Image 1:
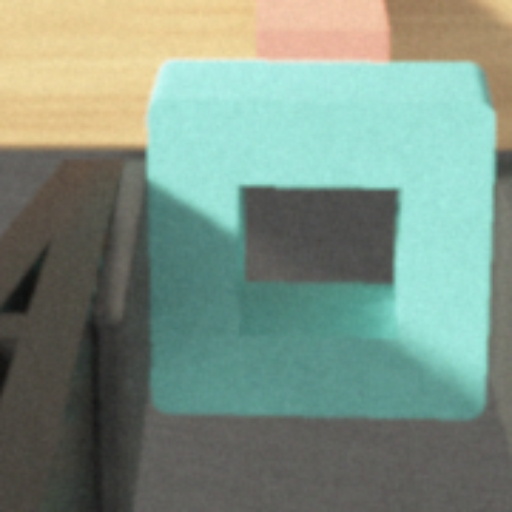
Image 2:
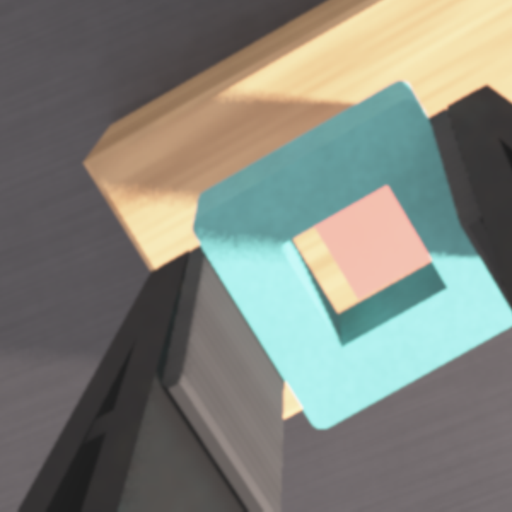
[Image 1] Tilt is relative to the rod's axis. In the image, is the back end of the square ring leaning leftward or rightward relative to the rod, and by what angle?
Leftward, 2°
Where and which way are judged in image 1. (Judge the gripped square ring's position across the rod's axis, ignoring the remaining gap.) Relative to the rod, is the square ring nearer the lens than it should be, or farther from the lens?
Farther
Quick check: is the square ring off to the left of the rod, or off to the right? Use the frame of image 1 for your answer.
It's off to the left.
